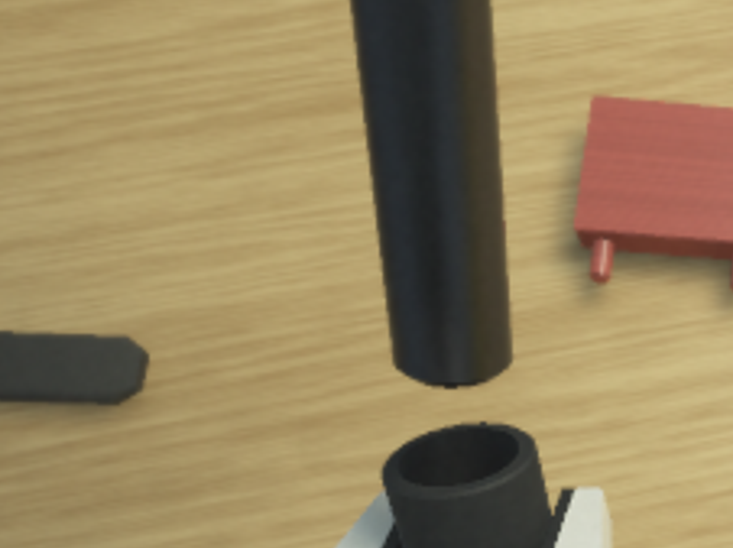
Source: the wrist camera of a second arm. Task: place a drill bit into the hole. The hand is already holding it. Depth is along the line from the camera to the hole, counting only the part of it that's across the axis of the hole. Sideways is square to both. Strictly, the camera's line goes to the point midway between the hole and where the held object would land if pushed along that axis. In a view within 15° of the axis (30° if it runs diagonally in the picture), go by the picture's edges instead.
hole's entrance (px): [459, 456]
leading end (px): [454, 368]
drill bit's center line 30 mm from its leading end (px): [429, 80]
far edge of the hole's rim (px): [453, 430]
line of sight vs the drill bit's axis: 64°
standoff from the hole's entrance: 12 mm
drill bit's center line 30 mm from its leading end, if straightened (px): [381, 79]
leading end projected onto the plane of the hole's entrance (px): [479, 463]
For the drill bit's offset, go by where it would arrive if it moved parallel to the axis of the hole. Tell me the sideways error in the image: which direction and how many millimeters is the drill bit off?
Right, 2 mm
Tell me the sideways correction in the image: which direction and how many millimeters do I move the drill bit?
Left, 2 mm
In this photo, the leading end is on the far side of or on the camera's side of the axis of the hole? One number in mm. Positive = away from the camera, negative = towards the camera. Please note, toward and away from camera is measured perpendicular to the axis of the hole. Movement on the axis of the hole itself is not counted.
-3
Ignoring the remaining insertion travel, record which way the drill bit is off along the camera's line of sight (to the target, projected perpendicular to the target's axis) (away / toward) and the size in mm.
Toward, 3 mm
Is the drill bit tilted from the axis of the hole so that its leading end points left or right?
left
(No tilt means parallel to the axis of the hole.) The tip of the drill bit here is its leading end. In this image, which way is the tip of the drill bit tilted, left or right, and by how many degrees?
Left, 8 degrees
